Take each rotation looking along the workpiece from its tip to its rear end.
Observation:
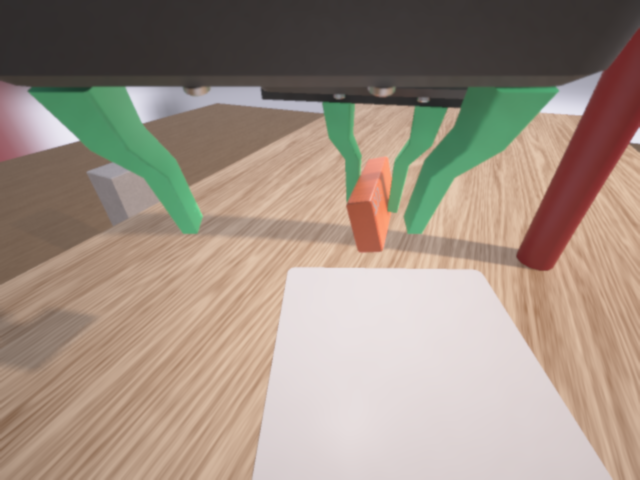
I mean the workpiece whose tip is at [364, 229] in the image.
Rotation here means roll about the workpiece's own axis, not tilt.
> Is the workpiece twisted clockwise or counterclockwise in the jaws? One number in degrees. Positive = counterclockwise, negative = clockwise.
15.9
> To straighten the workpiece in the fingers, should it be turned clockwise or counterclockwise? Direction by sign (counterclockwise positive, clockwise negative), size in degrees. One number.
-15.9
